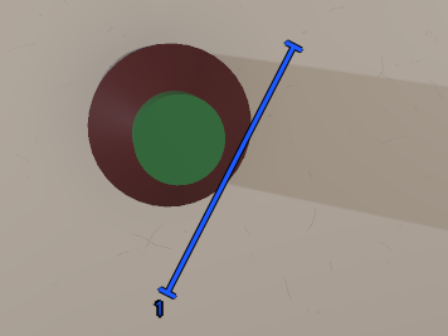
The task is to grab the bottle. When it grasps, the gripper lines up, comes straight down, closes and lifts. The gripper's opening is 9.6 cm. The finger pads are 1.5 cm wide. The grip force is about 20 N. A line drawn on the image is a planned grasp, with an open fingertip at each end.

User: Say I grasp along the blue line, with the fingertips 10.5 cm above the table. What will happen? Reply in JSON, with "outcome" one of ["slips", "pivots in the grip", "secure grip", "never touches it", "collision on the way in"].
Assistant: {"outcome": "slips"}
